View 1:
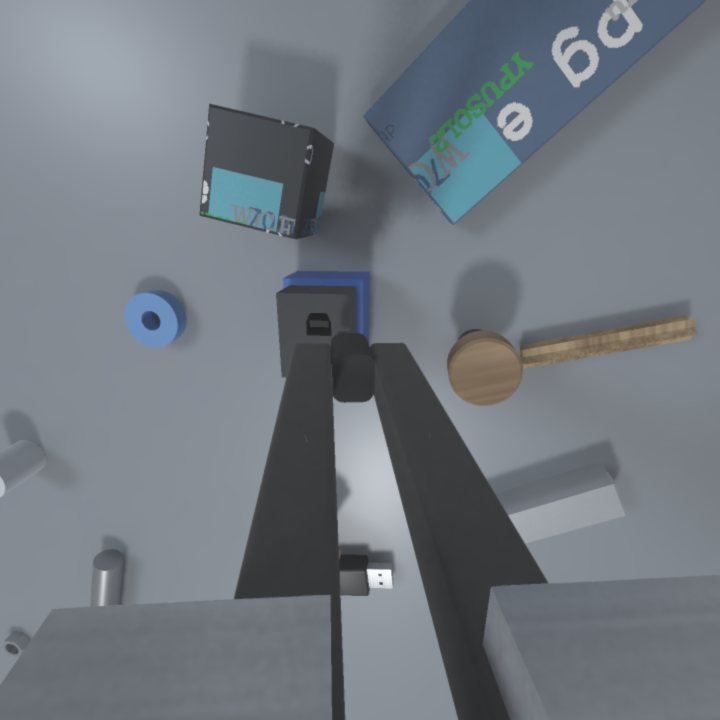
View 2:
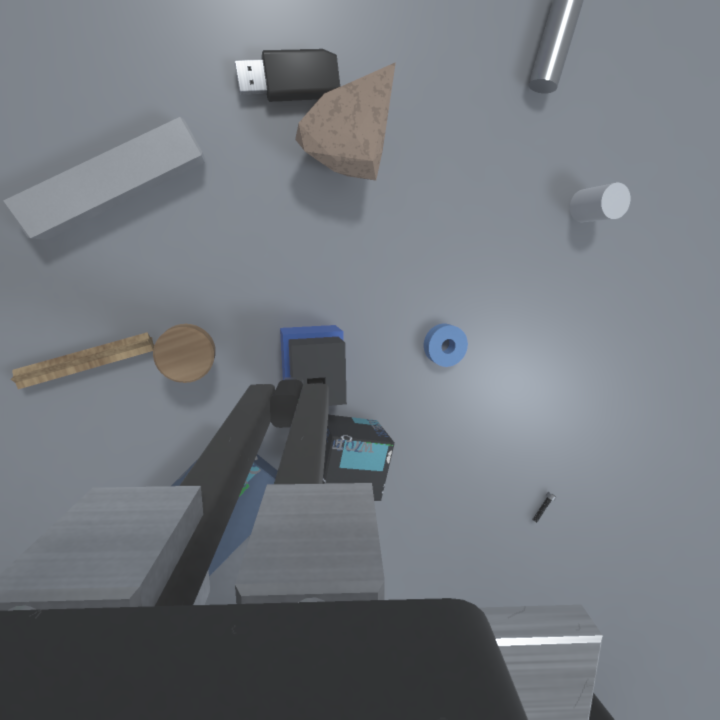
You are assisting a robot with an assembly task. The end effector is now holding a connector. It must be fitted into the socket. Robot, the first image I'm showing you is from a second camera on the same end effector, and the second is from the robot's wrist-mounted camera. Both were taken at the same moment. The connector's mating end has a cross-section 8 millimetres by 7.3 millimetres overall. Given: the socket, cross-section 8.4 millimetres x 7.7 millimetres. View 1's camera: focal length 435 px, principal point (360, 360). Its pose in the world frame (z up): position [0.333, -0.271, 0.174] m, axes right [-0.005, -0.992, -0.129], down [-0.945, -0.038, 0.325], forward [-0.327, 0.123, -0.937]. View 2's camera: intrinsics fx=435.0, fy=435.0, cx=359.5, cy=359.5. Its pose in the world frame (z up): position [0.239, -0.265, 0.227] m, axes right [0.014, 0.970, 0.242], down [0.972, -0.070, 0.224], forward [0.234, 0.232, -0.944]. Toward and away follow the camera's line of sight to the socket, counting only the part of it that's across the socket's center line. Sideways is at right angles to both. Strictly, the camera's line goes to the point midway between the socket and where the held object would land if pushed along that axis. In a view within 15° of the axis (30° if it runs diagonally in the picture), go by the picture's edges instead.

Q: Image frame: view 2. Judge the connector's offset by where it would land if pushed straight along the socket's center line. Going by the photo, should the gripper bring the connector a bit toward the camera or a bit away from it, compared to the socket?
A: A bit away from the camera, 6.9 mm.

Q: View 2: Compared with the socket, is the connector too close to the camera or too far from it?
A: Too close

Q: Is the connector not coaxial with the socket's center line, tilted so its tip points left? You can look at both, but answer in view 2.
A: No

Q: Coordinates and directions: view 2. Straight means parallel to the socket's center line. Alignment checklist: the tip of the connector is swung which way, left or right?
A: right

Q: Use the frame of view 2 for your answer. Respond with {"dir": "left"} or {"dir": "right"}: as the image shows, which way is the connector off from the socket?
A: {"dir": "left"}

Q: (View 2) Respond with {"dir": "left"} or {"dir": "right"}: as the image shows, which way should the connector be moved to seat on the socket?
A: {"dir": "right"}
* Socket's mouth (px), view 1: (318, 324)
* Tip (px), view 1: (347, 341)
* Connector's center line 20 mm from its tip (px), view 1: (350, 362)
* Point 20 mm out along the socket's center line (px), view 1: (303, 341)
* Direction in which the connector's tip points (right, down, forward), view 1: [-0.07, -0.32, 0.94]
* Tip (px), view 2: (294, 385)
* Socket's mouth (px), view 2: (316, 386)
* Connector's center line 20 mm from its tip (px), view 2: (288, 400)
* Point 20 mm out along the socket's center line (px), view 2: (323, 399)
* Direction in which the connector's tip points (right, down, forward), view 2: [-0.04, -0.24, 0.97]
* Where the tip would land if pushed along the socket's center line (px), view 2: (292, 380)
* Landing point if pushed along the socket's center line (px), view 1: (350, 335)

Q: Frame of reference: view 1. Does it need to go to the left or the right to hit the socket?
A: left

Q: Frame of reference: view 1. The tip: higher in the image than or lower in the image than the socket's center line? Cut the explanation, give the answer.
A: Lower

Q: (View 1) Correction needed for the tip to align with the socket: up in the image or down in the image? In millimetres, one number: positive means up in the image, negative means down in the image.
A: 3.4
